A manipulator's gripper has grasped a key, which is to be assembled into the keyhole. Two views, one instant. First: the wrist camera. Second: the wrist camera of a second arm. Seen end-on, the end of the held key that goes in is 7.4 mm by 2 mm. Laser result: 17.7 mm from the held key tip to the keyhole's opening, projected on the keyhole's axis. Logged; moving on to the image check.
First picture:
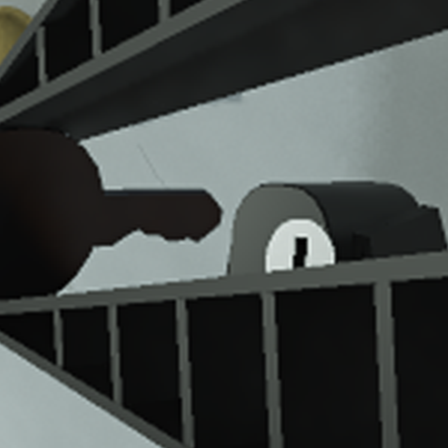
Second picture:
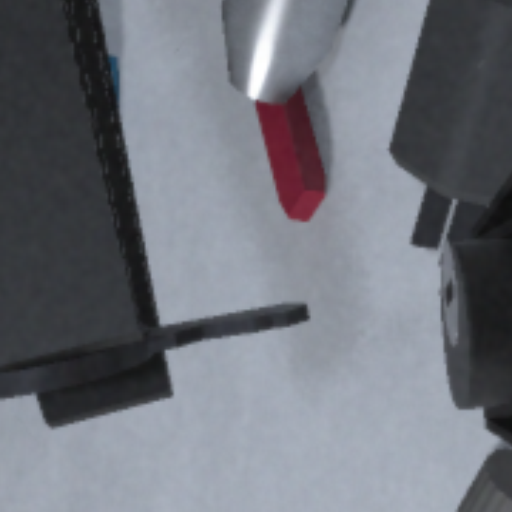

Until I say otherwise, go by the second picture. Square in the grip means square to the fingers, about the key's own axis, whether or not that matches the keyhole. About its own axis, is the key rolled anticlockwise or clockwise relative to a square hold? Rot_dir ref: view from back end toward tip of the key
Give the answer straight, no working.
clockwise
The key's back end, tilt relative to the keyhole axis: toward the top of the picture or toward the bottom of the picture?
down
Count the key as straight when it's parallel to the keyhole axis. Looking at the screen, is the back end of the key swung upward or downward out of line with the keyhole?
downward
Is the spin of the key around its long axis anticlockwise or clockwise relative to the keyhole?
clockwise
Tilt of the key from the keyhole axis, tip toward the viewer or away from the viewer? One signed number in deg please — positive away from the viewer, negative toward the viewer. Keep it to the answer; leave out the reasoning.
2
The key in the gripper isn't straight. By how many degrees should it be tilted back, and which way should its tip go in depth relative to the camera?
2°, tip toward the camera
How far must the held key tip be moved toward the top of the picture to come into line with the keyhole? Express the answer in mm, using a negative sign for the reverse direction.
1
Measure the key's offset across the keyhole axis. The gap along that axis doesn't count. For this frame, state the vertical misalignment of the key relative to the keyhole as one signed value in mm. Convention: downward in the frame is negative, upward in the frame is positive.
-1 mm
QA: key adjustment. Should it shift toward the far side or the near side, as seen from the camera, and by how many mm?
Near side, 8 mm
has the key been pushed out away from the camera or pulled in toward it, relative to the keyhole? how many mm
pushed out away from the camera, 8 mm
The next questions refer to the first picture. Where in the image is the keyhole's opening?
(299, 264)
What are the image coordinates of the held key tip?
(217, 215)
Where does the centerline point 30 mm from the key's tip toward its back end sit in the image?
(25, 221)
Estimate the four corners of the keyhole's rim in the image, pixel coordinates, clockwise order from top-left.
(295, 236), (308, 237), (304, 292), (291, 290)
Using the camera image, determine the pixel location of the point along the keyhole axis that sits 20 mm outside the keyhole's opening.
(201, 271)
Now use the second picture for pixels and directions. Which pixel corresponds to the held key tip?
(307, 310)
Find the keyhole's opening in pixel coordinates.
(449, 292)
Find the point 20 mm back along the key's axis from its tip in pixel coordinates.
(149, 340)
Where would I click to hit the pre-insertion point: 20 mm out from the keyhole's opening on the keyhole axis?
(288, 302)
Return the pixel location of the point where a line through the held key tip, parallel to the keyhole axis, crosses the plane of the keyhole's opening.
(442, 302)
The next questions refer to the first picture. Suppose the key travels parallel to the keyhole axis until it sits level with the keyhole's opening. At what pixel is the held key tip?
(304, 212)
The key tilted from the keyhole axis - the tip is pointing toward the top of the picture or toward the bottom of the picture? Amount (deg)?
0°
